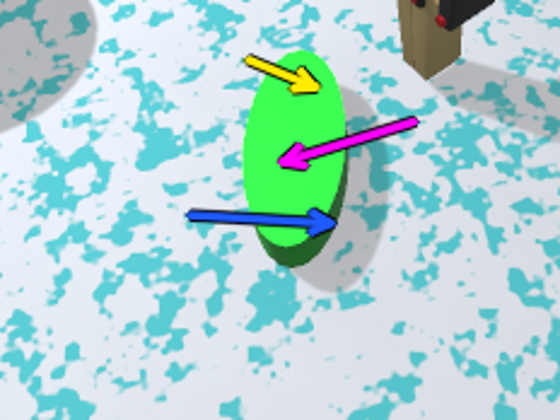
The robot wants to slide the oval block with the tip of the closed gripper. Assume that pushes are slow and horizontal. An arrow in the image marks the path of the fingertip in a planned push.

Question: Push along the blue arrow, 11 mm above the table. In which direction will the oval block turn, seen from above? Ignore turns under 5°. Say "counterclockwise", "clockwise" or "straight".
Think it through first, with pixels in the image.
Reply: The push goes from (191, 215) to (331, 223).
In the image, it goes mostly right.
The center of mass is at (297, 153). Projected to the push's height, it's at (296, 149).
The push's line passes below the center of mass.
Pushing right, below the center of mass, turns it counterclockwise.
Answer: counterclockwise
